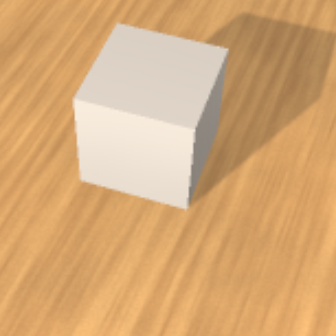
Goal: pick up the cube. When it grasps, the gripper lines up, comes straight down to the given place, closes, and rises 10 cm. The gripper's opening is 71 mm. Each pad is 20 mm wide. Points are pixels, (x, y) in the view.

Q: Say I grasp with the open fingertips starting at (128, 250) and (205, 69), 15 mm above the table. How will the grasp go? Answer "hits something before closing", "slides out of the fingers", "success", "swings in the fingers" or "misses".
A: success
